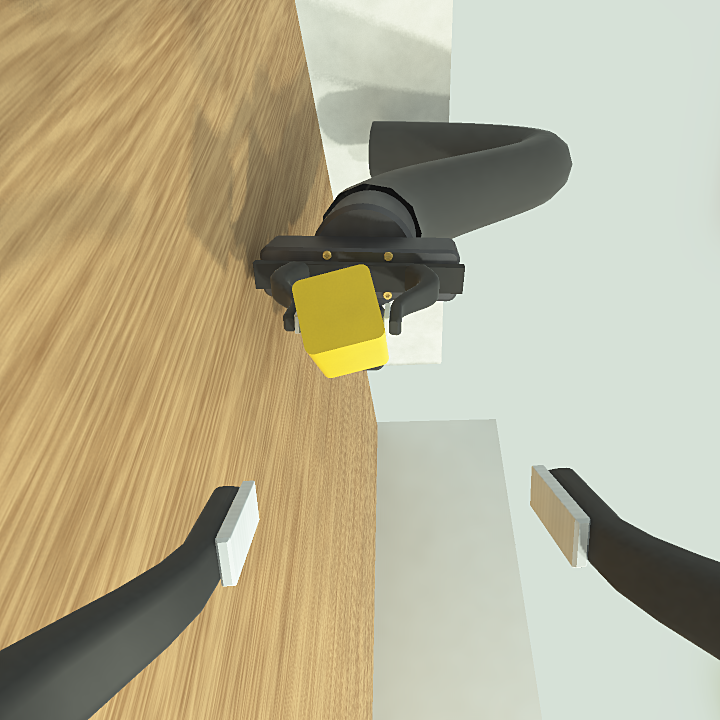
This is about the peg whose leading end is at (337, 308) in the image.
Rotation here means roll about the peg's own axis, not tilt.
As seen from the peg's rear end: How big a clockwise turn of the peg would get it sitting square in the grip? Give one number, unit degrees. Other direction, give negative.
-17
